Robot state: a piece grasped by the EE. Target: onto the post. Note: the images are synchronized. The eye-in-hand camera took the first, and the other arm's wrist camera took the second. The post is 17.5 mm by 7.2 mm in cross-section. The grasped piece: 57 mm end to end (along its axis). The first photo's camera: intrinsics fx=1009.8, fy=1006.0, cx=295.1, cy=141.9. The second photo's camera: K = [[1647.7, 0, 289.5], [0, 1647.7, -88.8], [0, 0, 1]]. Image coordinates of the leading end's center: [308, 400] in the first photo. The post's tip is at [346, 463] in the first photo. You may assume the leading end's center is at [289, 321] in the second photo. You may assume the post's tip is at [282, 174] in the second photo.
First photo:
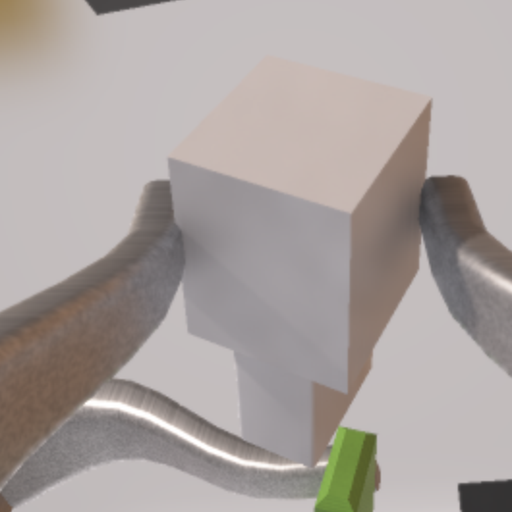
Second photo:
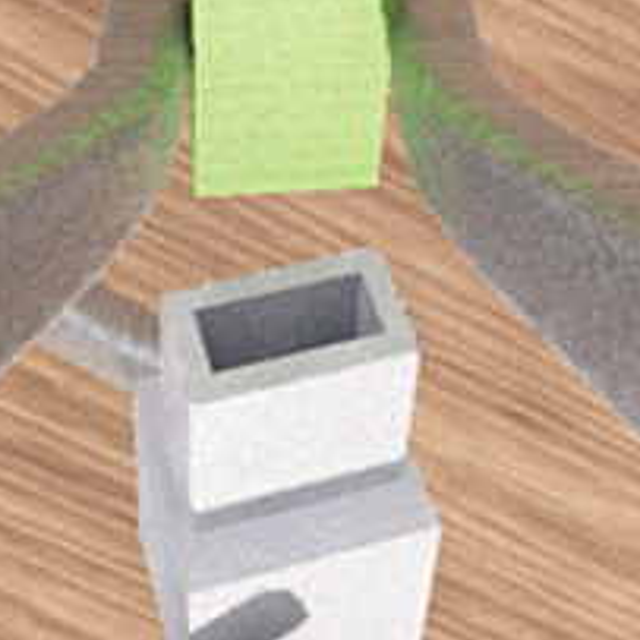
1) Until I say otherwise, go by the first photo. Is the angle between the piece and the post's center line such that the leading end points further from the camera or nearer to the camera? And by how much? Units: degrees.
0°
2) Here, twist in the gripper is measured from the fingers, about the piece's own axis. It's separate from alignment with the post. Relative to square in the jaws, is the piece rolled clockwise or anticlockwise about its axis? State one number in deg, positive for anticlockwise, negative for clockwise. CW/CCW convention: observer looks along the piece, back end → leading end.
-27
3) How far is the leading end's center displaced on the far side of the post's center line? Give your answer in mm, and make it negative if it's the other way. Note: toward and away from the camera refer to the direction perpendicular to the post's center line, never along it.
2
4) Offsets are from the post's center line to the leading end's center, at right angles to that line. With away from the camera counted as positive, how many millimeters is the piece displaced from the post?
2 mm
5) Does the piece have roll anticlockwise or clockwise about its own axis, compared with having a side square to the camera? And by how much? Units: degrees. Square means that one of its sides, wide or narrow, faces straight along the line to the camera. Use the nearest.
clockwise, 27°
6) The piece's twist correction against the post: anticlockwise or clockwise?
The twist correction is anticlockwise.
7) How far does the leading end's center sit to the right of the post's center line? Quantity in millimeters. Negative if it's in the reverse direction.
-7
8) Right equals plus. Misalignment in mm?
-7 mm
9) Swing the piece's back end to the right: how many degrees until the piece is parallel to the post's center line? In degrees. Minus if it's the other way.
0
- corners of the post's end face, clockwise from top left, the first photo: [346, 429], [365, 433], [347, 499], [327, 494]
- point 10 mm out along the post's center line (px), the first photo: [347, 427]
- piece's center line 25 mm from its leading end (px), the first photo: [306, 296]
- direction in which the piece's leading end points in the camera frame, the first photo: [0.02, 0.80, 0.60]
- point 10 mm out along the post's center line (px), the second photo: [279, 239]
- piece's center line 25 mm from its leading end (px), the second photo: [281, 456]
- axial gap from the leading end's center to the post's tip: 14 mm
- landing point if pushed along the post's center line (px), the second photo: [294, 231]
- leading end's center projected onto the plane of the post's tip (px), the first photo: [309, 452]
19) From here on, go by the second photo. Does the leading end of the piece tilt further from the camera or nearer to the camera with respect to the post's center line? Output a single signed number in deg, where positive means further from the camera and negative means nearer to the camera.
0
